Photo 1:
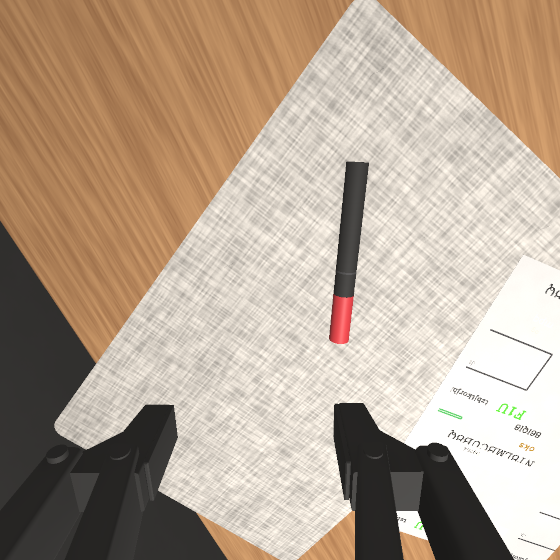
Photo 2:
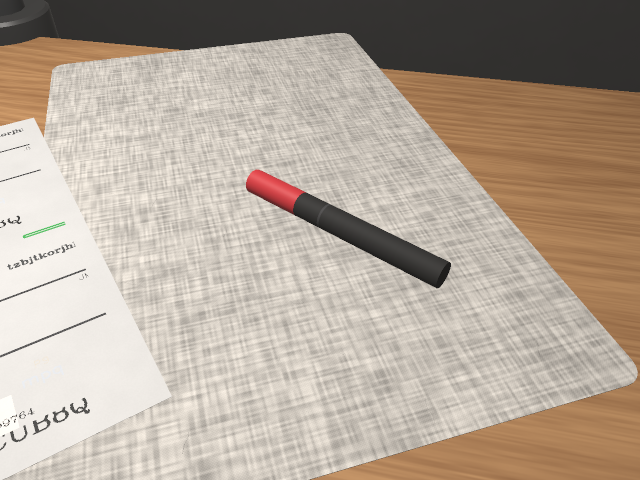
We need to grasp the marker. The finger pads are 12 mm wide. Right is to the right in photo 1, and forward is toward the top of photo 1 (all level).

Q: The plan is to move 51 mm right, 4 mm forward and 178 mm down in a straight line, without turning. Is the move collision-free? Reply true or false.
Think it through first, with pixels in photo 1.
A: Path of the gripper's tip: [254, 420] to [341, 256]
Height above the table: 195 mm to 17 mm
Nothing is in the way.
Answer: true
